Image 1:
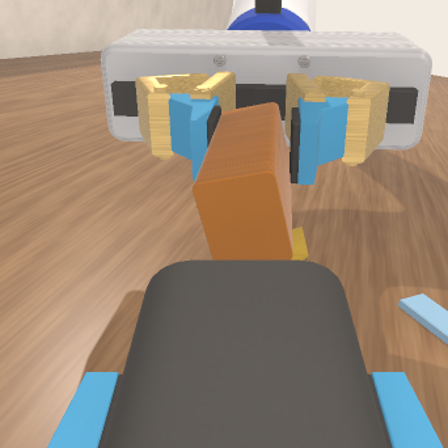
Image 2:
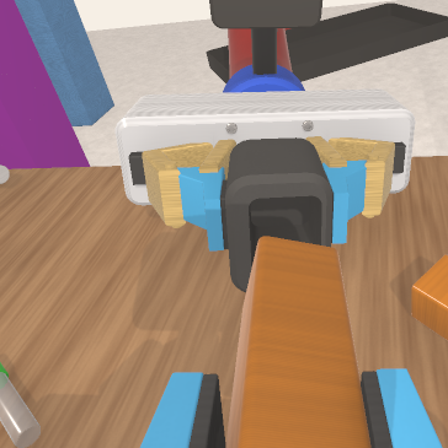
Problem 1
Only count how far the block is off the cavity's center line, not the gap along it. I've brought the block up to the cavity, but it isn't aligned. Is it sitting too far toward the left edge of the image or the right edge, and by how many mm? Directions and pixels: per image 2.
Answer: The left edge, 1 mm
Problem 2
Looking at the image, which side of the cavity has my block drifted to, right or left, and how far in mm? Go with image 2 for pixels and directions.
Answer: Left, 1 mm
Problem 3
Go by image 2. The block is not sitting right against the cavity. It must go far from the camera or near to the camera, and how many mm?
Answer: Far from the camera, by 6 mm.
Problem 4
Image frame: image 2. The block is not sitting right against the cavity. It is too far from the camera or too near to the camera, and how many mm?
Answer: Too near to the camera, by 6 mm.
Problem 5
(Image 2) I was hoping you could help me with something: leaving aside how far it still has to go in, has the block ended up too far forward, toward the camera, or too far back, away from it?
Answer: forward
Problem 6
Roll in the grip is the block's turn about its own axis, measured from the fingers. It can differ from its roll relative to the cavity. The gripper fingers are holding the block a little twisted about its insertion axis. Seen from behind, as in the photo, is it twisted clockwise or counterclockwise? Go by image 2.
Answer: Clockwise
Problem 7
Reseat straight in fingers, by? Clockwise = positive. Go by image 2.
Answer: -13°
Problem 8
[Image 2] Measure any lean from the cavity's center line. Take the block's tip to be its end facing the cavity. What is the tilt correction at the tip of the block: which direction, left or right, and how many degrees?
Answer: Left, 5°
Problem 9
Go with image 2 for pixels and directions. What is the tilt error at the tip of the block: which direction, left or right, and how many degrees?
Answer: Right, 5°
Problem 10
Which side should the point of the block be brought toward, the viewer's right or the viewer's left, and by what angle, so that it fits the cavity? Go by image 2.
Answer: The viewer's left, 5°
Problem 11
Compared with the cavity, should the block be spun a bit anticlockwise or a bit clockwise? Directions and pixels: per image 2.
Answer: anticlockwise
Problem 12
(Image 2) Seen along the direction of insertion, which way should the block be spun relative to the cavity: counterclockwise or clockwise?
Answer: It should be spun counterclockwise.
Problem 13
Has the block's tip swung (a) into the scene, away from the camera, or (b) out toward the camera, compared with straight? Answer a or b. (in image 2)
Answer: b
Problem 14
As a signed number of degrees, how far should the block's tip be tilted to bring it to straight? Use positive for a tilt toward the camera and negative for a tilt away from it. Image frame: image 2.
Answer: -2°
